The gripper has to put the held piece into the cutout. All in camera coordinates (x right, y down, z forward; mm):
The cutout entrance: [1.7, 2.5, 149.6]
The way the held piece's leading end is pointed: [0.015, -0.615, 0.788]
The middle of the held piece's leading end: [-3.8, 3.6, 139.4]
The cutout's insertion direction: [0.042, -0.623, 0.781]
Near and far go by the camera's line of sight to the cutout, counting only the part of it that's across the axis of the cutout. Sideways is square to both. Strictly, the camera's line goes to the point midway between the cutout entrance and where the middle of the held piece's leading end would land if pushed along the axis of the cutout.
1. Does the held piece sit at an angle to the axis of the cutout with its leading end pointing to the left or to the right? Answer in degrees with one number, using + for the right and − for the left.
-1
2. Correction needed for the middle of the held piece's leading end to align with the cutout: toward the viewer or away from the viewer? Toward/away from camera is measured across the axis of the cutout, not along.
Away
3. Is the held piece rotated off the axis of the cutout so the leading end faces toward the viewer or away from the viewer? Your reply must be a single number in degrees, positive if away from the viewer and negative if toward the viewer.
+1
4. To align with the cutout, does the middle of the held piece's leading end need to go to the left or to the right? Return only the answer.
Right
